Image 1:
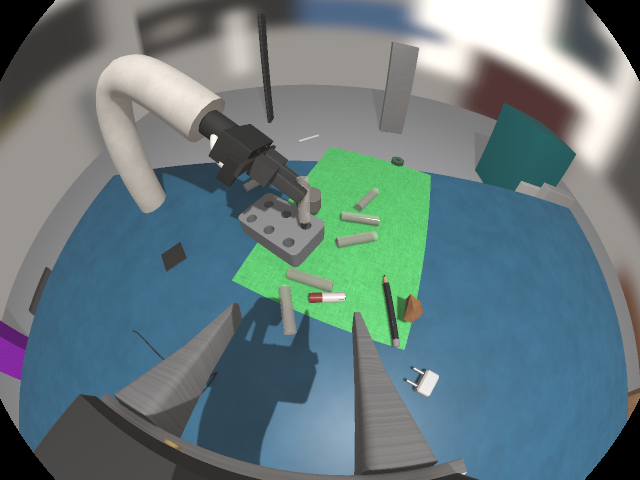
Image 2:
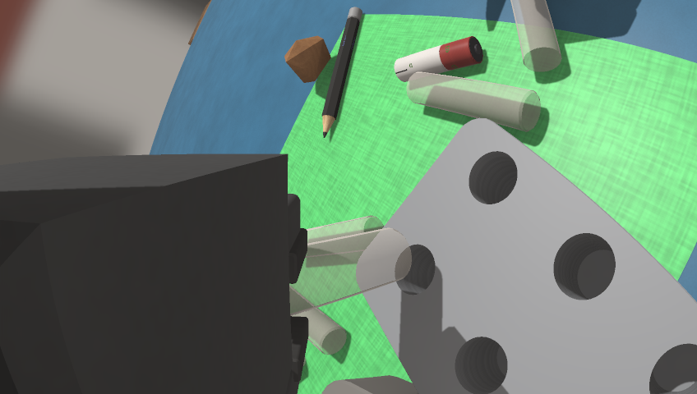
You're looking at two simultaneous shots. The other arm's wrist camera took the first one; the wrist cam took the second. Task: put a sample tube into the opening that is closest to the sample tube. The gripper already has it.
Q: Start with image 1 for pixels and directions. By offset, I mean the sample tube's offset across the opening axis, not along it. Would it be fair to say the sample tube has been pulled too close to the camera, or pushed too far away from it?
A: pulled
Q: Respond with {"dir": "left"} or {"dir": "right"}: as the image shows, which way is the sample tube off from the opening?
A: {"dir": "left"}
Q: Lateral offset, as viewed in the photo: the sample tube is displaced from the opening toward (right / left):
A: Left
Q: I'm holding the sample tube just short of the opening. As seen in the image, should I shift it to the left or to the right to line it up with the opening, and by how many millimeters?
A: To the right, 1.4 mm
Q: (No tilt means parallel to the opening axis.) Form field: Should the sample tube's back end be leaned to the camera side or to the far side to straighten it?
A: The back end should be leaned 20.2° to the camera side.
